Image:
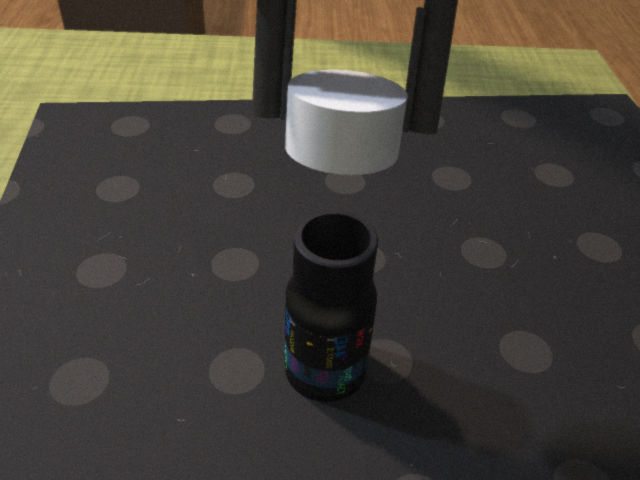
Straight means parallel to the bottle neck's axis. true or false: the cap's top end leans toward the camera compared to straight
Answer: false

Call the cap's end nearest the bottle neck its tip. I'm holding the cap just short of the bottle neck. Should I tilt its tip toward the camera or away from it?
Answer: Away from the camera.

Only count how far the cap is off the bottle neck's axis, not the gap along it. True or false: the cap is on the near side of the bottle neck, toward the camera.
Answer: True

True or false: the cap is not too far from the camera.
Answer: True

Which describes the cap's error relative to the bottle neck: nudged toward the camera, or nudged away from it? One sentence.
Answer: It's nudged toward the camera.
